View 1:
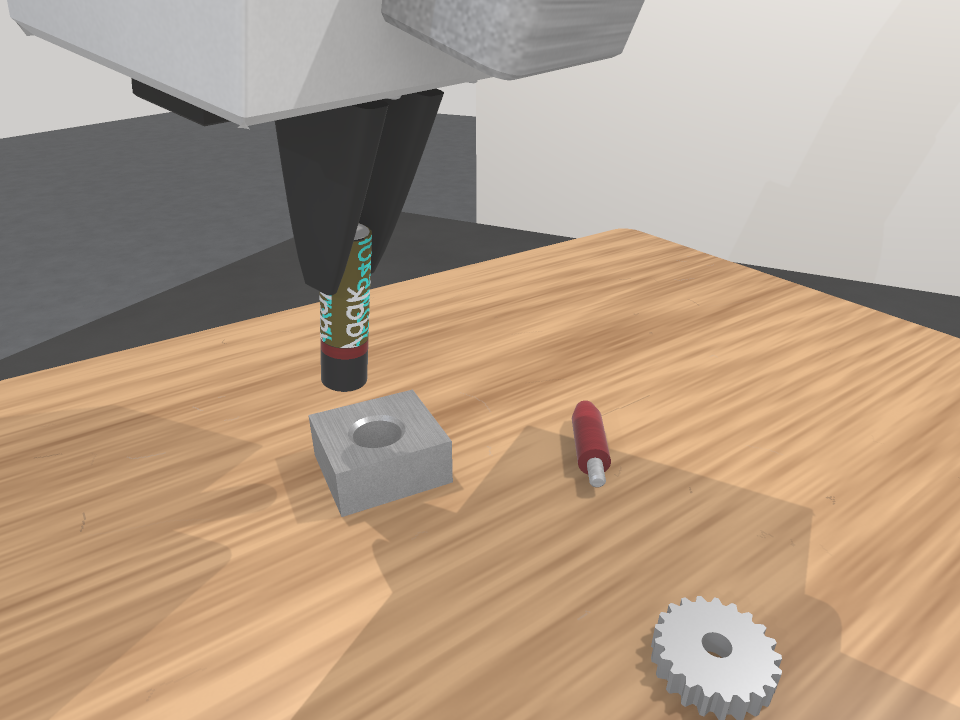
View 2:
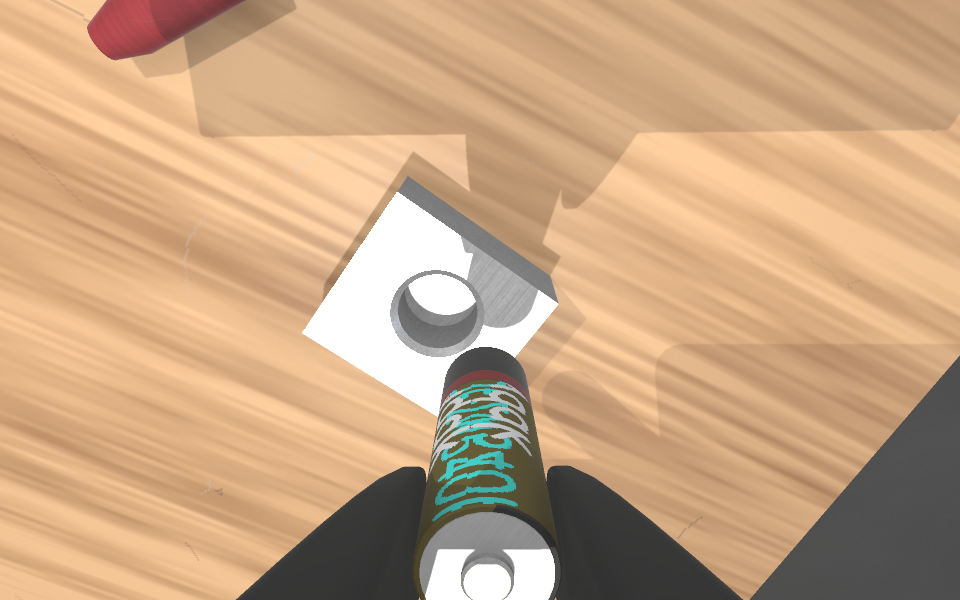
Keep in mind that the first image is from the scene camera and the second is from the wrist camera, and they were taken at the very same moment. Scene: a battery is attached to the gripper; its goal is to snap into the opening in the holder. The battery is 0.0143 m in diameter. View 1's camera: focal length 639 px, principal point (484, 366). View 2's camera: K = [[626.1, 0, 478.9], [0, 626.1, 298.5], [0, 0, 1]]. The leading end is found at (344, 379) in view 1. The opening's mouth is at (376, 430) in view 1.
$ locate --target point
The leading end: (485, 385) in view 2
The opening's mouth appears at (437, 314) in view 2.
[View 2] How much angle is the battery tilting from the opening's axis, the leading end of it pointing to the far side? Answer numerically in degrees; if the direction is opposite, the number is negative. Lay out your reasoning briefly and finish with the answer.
If it were straight, the battery would be seen about 29° from end-on
It's seen about 21° from end-on
Its tail end leans 29 - 21 = 8° to the near side, so its leading end points to the far side
Final answer: 8

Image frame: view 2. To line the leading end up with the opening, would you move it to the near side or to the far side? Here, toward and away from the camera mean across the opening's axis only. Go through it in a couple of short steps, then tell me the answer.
View 2: leading end at (485, 385), opening at (437, 314)
View 1: leading end at (344, 379), opening at (376, 430)
Let g be the gap along the axis, d the offset away from view 2's camera, and s the offset to the right in view 2
s ≈ 10.3 mm
In view 2 it looks 10.5 mm out along the axis: 0.39 g + 0.92 d - 0.09 s = 10.5
In view 1 it looks 17.3 mm out along the axis: 0.82 g + 0.4 d - 0.41 s = 17.3
Solving: g = 25.5 mm, d = 1.6 mm
Final answer: Near side
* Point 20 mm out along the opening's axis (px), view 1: (372, 381)
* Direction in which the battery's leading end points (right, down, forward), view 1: [-0.13, 0.83, 0.55]
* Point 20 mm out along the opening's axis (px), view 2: (429, 357)
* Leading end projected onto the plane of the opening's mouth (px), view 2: (485, 327)
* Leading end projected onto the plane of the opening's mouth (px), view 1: (352, 443)

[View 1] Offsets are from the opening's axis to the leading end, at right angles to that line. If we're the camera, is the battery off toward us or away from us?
toward us

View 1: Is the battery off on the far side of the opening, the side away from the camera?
No
